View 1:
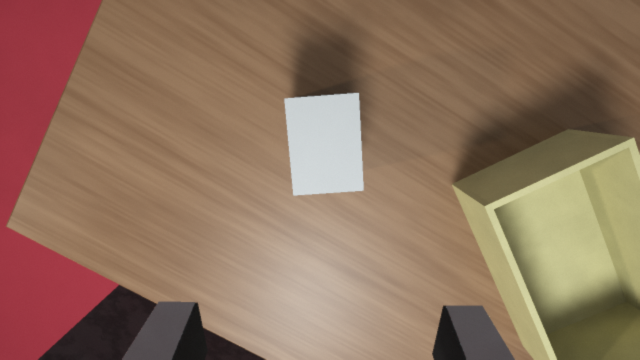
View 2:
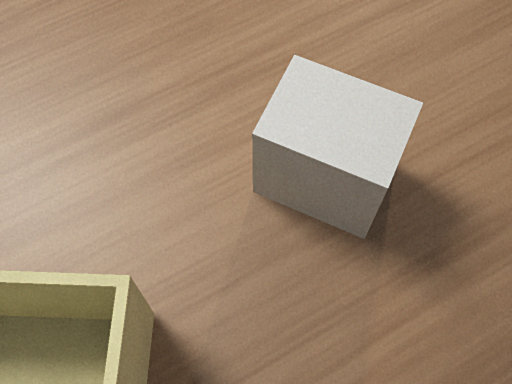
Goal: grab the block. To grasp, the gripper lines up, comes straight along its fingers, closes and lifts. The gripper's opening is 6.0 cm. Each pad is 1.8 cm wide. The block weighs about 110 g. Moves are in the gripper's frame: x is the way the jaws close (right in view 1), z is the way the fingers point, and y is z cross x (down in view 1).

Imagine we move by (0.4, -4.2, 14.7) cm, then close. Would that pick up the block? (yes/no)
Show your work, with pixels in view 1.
Open fingertips: (275, 59) and (382, 60)
Their height above the table: 4.1 cm
Way in: clear.
Between the pads: nothing. They close 0.6 cm to the side of it.
Answer: no

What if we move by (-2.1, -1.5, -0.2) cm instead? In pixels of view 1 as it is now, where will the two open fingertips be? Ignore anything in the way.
(102, 290) and (359, 293)

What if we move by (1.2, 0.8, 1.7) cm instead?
(262, 300) and (458, 303)

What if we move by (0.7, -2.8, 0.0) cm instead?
(217, 238) and (490, 242)
